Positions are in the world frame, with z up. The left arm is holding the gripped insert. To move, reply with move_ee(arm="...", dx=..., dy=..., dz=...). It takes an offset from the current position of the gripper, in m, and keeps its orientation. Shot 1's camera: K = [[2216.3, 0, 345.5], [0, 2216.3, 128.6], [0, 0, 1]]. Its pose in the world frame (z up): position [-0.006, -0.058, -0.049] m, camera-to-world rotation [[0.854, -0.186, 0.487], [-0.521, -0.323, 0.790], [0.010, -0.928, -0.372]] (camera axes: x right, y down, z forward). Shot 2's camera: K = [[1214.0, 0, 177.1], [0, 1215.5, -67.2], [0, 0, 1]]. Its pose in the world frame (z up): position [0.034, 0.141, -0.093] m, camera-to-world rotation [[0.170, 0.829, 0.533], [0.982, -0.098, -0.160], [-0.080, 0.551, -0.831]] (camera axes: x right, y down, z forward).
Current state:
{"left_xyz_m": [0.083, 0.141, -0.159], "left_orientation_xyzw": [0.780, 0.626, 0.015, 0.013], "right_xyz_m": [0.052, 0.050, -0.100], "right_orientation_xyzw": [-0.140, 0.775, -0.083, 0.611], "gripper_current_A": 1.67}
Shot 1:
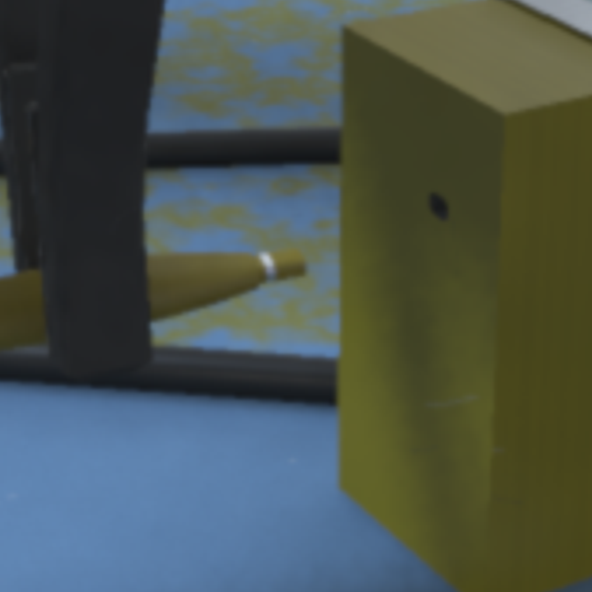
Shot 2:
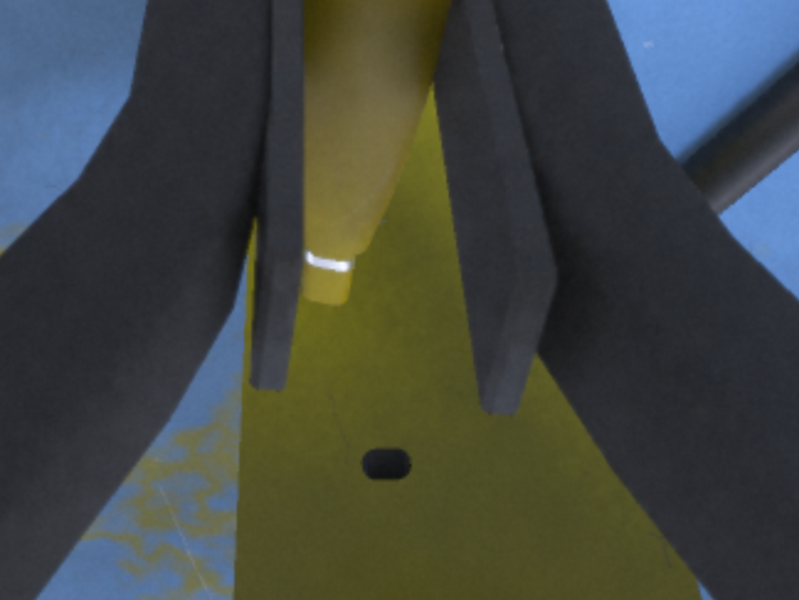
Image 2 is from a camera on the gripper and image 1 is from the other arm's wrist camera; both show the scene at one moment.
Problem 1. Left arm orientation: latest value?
[0.780, 0.626, 0.015, 0.013]

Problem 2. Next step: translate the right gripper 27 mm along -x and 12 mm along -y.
move_ee(arm="right", dx=-0.027, dy=-0.012, dz=0.000)

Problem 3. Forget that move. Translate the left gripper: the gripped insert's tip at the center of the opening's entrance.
move_ee(arm="left", dx=0.020, dy=0.003, dz=0.001)
